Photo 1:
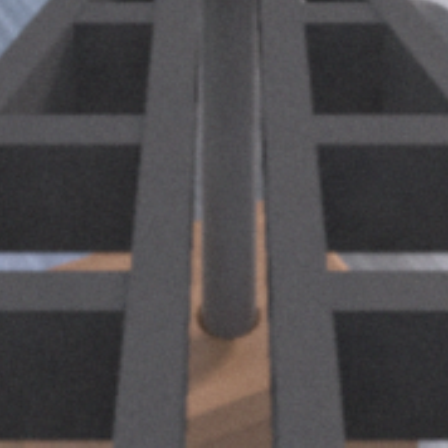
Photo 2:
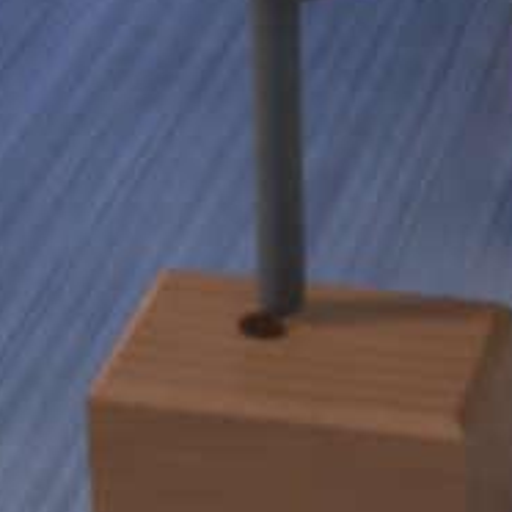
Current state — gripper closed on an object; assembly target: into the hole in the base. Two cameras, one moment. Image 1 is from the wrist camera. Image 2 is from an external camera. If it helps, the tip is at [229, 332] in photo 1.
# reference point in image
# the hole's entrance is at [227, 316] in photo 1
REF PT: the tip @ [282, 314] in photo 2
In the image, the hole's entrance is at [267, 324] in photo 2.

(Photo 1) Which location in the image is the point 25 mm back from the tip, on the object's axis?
[229, 69]
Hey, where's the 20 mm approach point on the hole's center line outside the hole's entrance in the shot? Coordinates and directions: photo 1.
[227, 111]
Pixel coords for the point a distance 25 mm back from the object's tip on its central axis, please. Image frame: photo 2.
[275, 62]
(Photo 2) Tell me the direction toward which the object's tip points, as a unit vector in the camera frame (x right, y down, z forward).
[0.02, 0.87, 0.49]
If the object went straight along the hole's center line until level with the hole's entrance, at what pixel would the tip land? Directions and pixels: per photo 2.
[282, 315]
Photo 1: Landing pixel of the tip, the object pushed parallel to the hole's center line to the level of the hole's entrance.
[229, 334]
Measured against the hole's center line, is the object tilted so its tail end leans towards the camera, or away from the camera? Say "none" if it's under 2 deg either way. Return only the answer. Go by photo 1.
none
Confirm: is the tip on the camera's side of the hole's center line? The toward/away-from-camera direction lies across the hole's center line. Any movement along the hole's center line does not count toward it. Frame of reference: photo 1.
yes
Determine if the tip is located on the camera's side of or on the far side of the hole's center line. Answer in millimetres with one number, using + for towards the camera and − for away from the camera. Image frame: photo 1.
2.1
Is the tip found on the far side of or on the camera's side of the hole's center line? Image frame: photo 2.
far side
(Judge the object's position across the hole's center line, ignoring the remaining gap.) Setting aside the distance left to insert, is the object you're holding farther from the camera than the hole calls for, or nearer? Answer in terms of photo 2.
Farther
